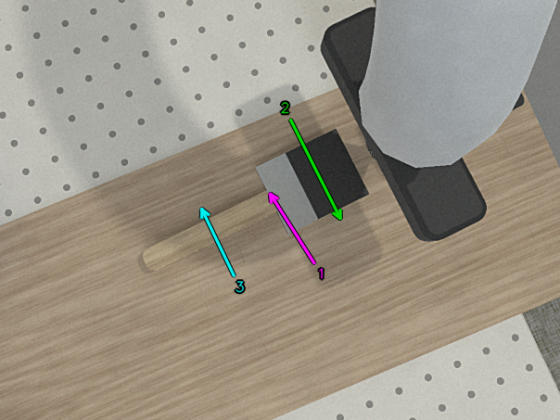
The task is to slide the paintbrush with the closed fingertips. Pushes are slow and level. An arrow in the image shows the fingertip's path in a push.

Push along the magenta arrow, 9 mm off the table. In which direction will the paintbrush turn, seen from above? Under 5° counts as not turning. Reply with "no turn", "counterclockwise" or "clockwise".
no turn
